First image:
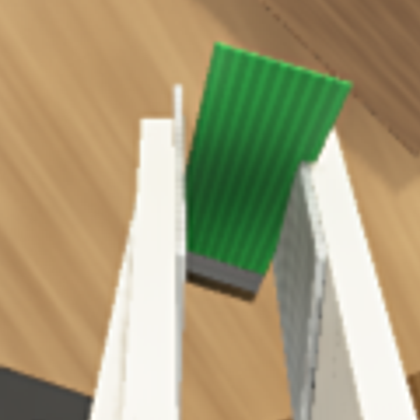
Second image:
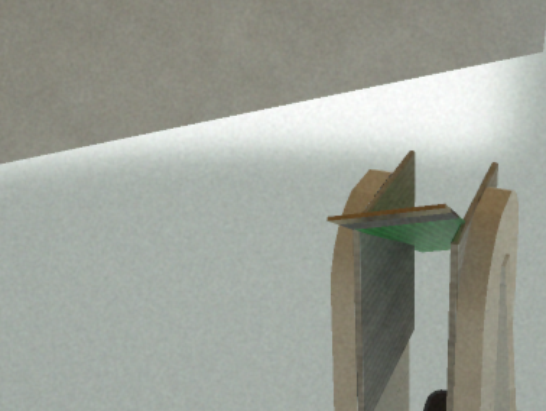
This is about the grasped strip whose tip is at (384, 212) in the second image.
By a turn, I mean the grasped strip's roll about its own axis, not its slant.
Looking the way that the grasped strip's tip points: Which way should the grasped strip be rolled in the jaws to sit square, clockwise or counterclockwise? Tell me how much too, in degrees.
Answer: counterclockwise, 16.3°
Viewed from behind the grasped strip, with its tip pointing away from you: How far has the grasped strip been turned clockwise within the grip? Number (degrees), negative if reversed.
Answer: 16.3
